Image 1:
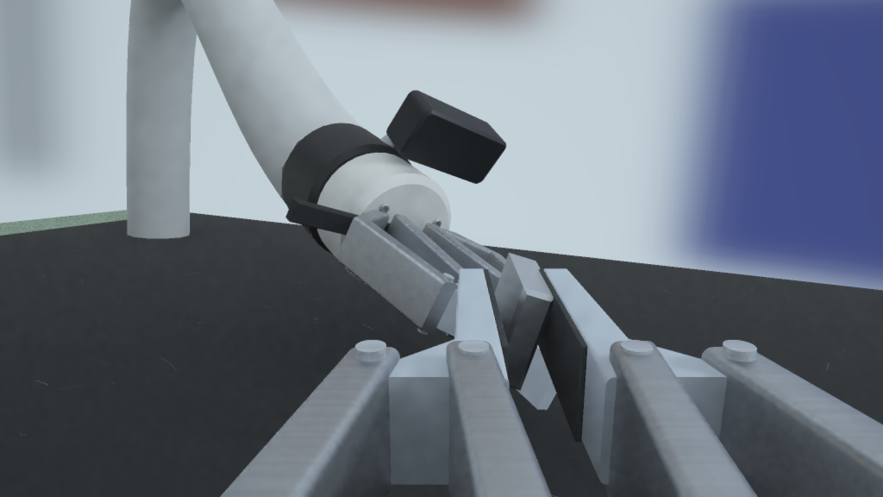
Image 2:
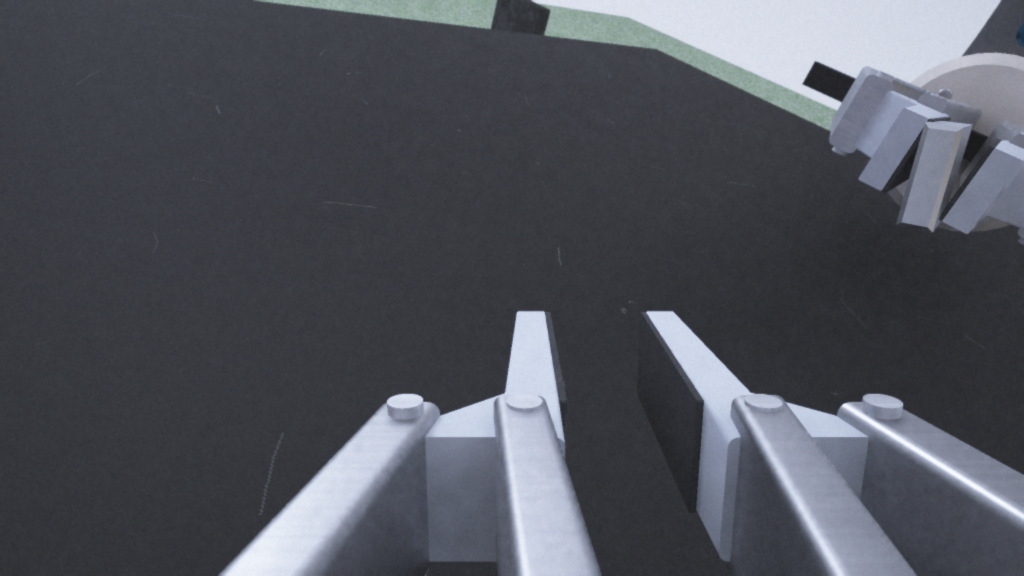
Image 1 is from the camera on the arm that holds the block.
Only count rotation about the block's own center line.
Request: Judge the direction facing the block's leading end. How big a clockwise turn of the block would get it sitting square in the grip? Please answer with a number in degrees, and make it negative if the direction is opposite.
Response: 17

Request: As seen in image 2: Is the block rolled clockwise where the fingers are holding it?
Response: No

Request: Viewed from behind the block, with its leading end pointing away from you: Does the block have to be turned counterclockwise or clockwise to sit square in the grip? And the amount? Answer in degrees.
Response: 17° counterclockwise
